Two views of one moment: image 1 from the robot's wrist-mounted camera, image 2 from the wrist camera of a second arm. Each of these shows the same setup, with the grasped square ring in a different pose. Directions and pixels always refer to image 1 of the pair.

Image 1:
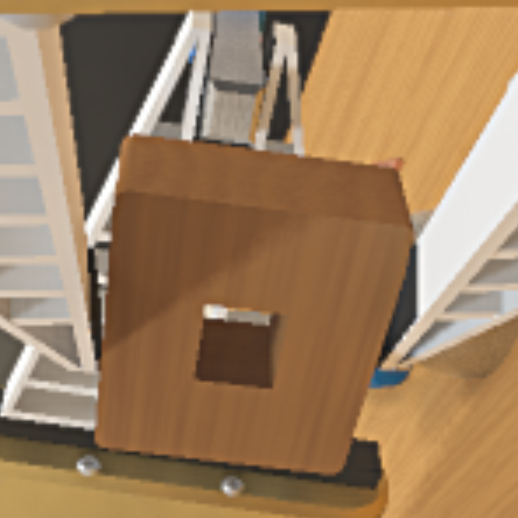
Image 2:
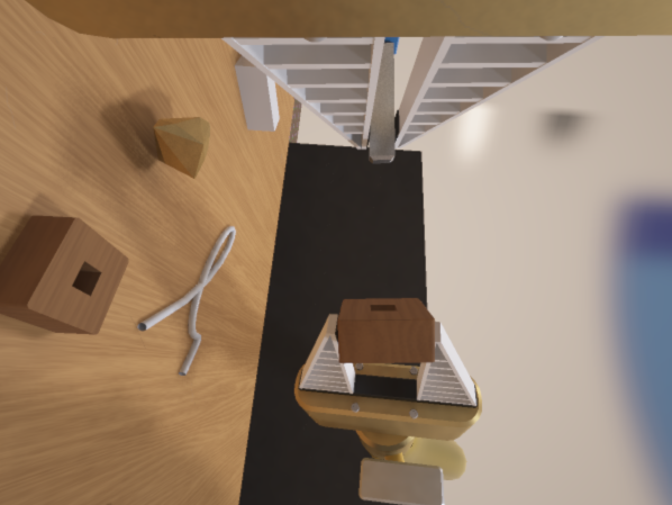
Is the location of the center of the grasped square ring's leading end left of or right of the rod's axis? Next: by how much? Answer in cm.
0.00 cm

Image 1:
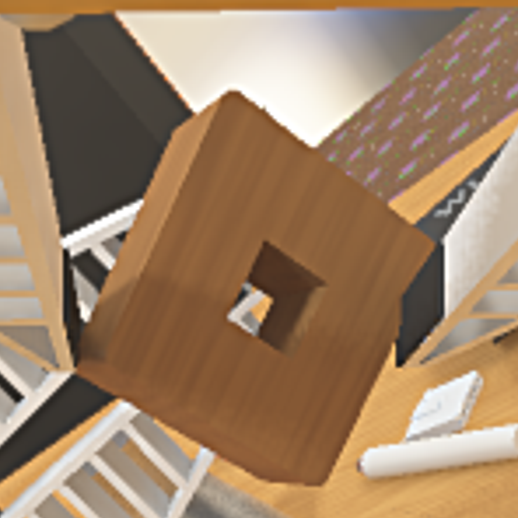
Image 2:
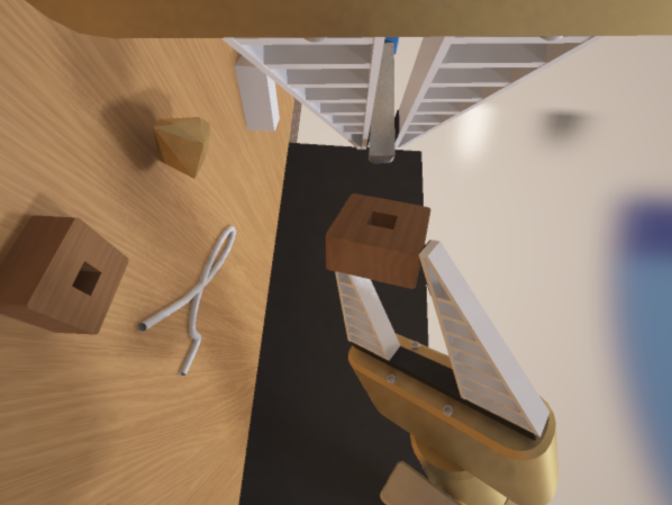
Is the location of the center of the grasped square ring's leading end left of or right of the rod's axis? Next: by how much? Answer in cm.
0.29 cm left

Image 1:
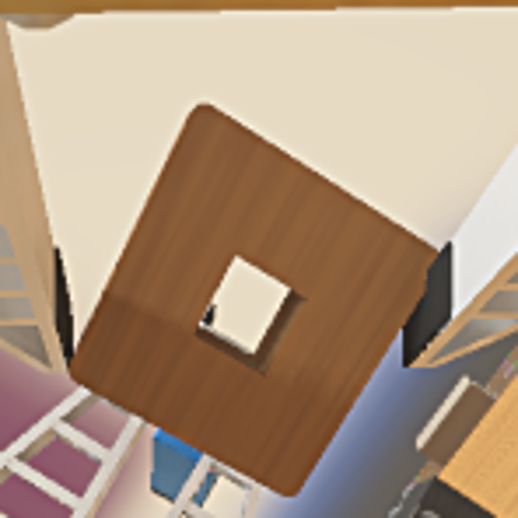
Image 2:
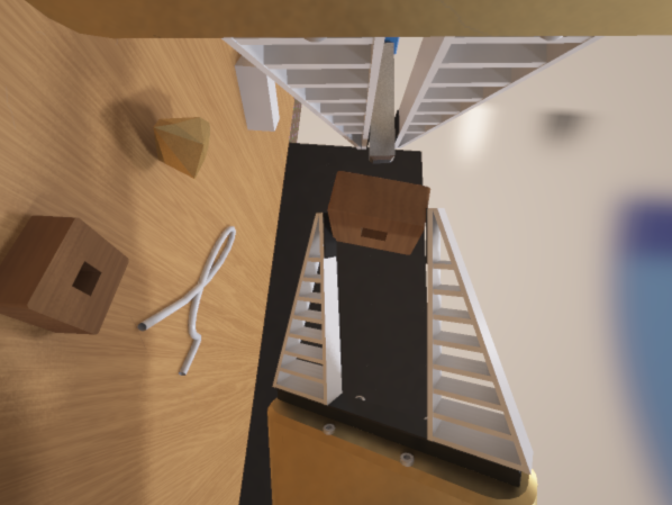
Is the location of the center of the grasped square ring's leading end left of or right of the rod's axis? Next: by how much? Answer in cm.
0.15 cm right
